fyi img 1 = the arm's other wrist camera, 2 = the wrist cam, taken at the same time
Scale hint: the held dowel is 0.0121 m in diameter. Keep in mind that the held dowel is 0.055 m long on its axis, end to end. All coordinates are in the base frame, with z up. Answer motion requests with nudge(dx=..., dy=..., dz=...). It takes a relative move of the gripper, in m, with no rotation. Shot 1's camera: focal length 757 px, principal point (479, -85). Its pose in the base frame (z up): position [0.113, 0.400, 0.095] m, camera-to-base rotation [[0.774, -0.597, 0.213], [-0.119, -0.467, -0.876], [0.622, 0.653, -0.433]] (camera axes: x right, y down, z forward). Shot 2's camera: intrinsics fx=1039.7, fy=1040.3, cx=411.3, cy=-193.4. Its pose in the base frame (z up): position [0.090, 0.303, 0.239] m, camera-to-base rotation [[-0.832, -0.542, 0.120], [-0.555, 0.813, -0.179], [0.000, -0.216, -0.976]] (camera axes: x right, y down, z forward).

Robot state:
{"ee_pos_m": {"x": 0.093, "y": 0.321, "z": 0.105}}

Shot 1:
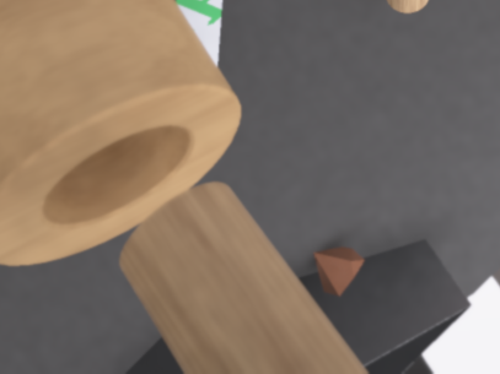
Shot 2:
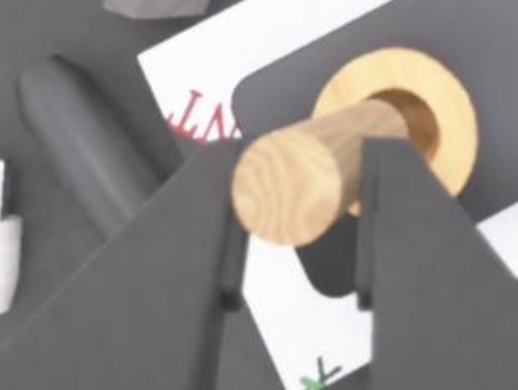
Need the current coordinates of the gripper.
{"x": 0.093, "y": 0.321, "z": 0.105}
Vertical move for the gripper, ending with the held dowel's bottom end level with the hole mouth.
nudge(dx=0.000, dy=0.000, dz=-0.009)
